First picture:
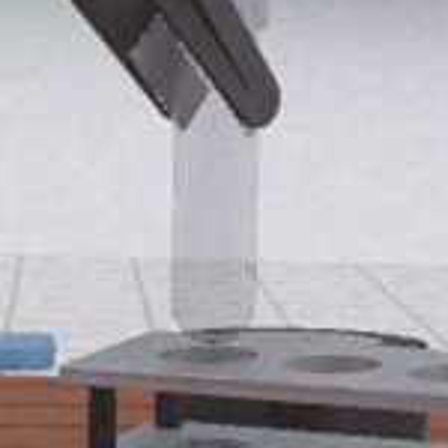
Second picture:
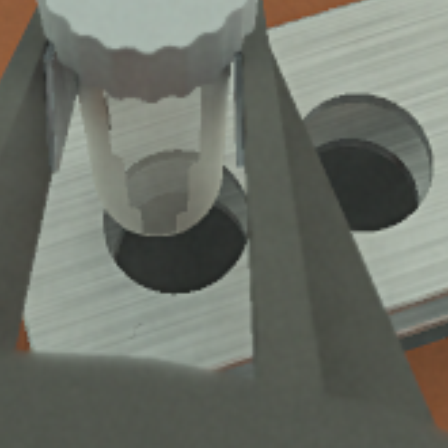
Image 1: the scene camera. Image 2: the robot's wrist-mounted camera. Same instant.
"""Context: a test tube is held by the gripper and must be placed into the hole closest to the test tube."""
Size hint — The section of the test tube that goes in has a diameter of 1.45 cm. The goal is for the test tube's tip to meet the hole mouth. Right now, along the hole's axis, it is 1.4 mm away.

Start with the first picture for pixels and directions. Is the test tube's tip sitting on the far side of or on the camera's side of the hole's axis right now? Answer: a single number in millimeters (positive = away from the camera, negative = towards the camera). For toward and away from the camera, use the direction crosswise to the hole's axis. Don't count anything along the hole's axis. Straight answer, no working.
3.8

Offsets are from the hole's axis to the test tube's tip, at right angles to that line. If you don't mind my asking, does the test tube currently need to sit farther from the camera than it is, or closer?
closer

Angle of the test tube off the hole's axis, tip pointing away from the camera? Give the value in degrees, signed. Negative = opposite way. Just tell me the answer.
2

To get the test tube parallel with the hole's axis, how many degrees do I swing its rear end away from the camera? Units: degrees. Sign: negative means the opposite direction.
2

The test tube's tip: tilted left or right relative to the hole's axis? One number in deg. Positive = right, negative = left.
-1

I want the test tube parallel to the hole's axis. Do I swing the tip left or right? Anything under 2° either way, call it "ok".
ok
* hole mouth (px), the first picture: (208, 354)
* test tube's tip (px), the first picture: (212, 342)
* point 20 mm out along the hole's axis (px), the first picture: (208, 237)
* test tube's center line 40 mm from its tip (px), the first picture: (216, 110)
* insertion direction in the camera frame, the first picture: [0.00, 1.00, 0.00]
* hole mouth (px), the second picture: (176, 220)
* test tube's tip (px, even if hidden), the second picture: (158, 189)
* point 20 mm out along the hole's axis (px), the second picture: (168, 164)
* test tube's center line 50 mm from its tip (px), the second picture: (150, 21)
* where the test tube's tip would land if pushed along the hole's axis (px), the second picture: (159, 192)
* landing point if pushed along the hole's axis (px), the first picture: (212, 350)
